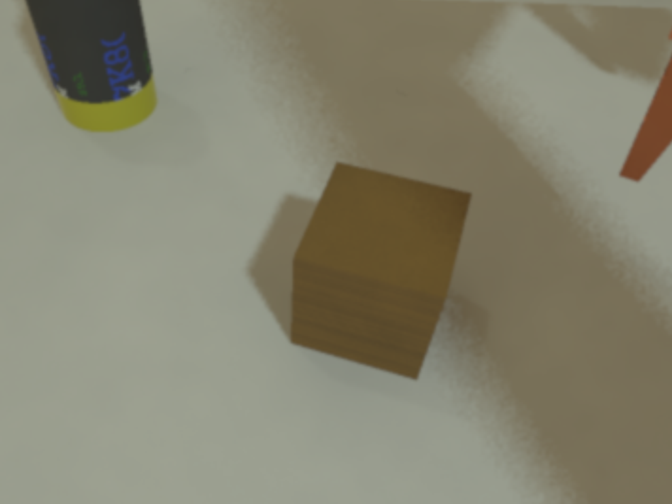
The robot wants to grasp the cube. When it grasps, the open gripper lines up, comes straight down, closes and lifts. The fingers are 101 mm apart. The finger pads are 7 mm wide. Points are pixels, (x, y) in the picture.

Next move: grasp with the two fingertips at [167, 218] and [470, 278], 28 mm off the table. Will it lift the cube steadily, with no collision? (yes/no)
yes
